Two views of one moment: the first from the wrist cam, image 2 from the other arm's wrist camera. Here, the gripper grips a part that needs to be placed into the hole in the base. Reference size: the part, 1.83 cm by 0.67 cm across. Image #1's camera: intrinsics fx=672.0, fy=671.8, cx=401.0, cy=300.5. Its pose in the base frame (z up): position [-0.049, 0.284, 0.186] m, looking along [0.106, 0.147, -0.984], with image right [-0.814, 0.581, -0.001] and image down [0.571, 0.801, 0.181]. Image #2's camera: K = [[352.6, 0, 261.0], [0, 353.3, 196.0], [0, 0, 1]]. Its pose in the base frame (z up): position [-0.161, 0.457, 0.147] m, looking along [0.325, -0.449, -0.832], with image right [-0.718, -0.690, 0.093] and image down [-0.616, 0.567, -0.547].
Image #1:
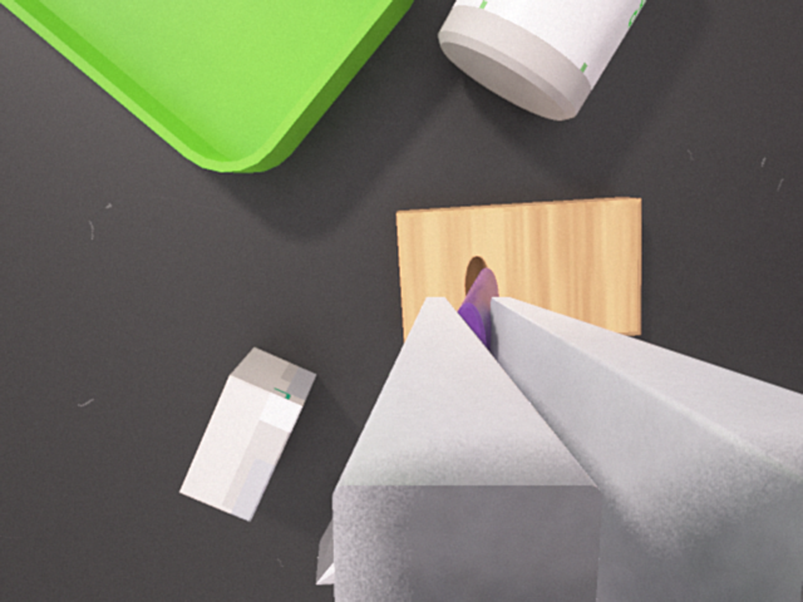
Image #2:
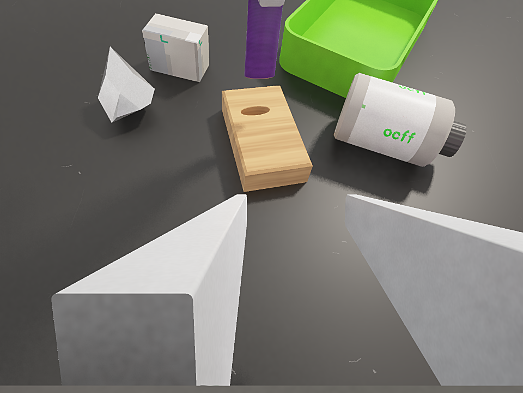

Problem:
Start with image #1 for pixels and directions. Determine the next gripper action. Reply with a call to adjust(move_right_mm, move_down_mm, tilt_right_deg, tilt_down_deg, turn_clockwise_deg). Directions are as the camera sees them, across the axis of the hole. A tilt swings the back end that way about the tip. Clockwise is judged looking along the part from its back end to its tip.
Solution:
adjust(0.7, 0.5, 10, 2, -3)
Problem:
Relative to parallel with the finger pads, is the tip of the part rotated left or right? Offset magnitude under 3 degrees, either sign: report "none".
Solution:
right
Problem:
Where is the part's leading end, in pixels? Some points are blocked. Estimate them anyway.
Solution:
(486, 302)
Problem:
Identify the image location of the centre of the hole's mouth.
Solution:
(478, 288)
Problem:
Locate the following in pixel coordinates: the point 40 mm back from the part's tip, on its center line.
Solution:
(475, 331)
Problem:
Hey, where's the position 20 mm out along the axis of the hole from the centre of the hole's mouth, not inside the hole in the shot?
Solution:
(486, 300)
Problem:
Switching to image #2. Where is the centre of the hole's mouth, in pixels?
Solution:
(255, 110)
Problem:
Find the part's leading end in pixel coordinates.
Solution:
(259, 76)
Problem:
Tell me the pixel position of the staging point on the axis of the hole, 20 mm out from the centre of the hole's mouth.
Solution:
(257, 85)
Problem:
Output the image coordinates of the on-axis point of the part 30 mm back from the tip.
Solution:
(264, 23)
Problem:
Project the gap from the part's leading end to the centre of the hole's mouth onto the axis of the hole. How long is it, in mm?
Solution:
26.0 mm
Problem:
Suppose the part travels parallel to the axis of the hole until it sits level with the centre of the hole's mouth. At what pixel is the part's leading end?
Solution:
(255, 109)
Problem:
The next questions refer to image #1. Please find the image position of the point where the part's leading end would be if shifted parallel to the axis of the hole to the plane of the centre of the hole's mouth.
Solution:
(475, 286)
